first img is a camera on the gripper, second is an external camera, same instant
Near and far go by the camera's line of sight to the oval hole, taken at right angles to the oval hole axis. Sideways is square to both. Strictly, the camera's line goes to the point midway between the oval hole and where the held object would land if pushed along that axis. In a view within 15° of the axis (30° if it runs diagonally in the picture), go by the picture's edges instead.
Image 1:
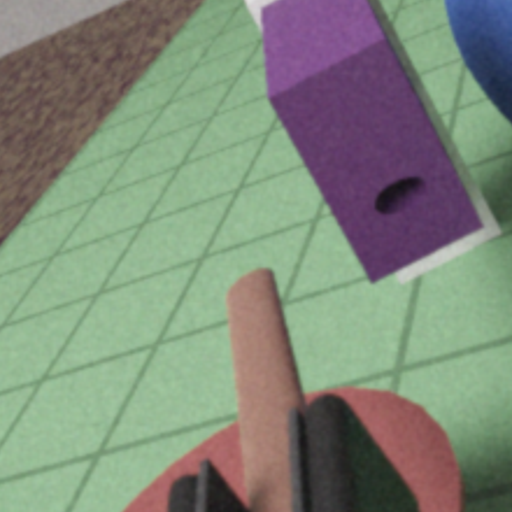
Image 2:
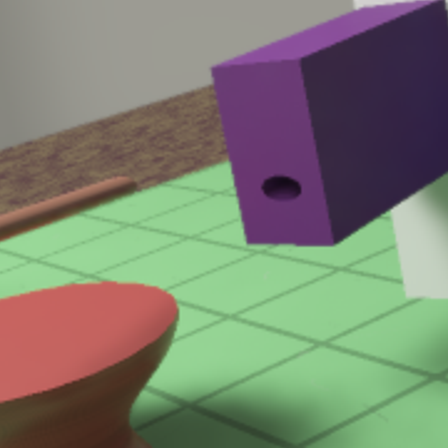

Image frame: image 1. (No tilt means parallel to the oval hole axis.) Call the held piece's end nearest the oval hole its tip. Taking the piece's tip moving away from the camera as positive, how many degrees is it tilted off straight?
8°
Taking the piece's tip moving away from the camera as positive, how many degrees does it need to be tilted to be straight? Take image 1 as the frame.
-8°
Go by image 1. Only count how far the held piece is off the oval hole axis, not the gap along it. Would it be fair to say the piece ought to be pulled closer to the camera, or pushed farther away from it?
pulled
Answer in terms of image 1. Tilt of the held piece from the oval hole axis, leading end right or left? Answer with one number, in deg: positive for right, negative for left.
-4
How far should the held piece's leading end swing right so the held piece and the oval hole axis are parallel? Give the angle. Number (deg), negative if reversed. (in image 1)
+4
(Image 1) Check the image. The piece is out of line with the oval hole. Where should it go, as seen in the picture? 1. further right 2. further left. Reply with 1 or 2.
1
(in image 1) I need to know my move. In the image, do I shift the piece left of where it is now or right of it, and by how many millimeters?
Right of it, 26.4 mm
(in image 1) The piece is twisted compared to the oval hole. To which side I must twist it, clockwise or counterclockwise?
Clockwise
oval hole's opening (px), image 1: (400, 195)
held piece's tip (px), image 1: (250, 287)
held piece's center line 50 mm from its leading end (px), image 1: (278, 448)
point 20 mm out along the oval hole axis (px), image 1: (419, 249)
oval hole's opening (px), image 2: (281, 188)
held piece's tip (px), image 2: (120, 187)
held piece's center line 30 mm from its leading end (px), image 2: (26, 219)
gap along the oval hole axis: 19.2 mm
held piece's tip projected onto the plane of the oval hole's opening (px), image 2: (177, 160)
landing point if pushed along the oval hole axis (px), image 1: (249, 231)
